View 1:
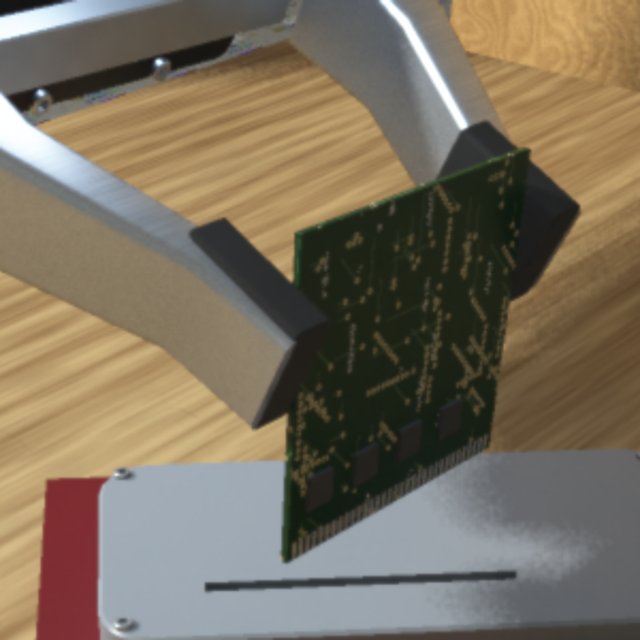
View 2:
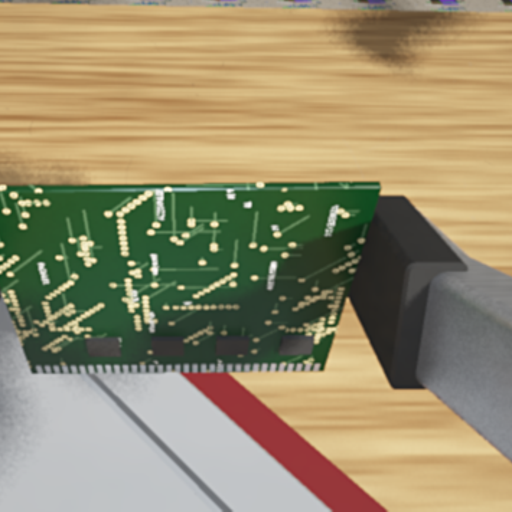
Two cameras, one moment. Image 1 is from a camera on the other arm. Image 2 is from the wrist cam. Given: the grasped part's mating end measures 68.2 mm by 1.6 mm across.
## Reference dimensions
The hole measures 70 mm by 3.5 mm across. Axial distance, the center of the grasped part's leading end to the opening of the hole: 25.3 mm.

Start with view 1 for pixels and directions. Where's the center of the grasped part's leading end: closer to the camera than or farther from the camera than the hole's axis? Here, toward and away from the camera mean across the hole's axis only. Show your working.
View 1: leading end at (391, 501), hole at (362, 580)
View 2: leading end at (177, 369), hole at (161, 449)
Let g be the gap along the axis, d the offset away from view 1's camera, and s the offset to the right in view 1
s ≈ 5.0 mm
In view 1 it looks 16.6 mm out along the axis: 0.83 g + 0.56 d - 0.01 s = 16.6
In view 2 it looks 17.3 mm out along the axis: 0.37 g - 0.57 d + 0.73 s = 17.3
Solving: g = 25.2 mm, d = -7.6 mm
Final answer: closer

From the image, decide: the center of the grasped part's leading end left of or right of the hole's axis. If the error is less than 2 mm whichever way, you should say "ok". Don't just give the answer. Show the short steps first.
Leading end at (391, 501), hole at (362, 580)
Gap along the axis ≈ 25.3 mm
Pushed straight in, it lands at (384, 601)
Its miss has a component of 23.0 px right
Scale that way ≈ 4.56 px/mm
Offset = 23.0 / 4.56 = 5.0 mm
Final answer: right

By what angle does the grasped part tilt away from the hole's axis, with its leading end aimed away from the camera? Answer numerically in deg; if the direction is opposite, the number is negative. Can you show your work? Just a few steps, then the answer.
If it were straight, the grasped part would be seen about 59° from end-on
It's seen about 61° from end-on
Its upper end leans 61 - 59 = 2° farther from the camera, so its leading end points closer to the camera
Final answer: -2

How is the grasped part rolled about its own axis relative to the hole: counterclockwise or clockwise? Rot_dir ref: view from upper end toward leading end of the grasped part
counterclockwise

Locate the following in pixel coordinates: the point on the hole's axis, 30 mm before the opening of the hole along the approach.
(370, 461)

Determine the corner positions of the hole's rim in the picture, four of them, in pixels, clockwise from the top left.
(204, 582), (516, 570), (520, 579), (205, 591)

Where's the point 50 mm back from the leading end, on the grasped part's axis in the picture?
(415, 259)

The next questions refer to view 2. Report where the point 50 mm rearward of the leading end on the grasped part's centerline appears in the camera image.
(173, 236)

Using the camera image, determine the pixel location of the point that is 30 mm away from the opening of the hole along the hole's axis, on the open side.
(164, 395)

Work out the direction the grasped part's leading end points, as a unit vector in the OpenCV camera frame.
[0.02, 0.70, 0.71]

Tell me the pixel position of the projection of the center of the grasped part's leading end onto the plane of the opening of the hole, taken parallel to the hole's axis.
(173, 416)
